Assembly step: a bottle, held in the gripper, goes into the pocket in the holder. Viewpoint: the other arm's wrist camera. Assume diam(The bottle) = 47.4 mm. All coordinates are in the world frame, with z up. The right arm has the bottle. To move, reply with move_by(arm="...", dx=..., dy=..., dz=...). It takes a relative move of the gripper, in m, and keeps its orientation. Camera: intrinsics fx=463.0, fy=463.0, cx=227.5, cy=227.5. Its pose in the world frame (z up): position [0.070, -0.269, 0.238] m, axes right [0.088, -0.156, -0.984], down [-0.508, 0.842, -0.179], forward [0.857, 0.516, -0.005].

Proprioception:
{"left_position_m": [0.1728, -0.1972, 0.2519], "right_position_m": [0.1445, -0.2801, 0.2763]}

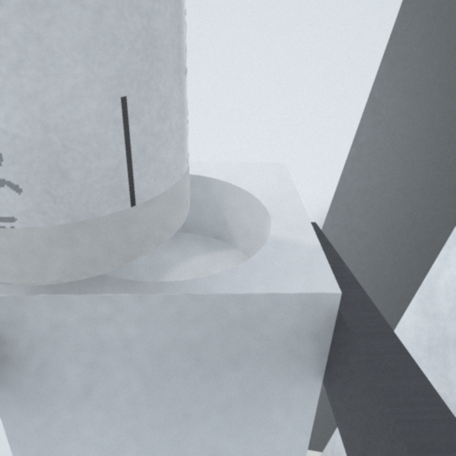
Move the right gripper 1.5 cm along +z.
move_by(arm="right", dx=0.0000, dy=0.0000, dz=0.0150)
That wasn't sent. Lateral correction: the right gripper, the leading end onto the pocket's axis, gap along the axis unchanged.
move_by(arm="right", dx=0.0177, dy=-0.0017, dz=-0.0154)
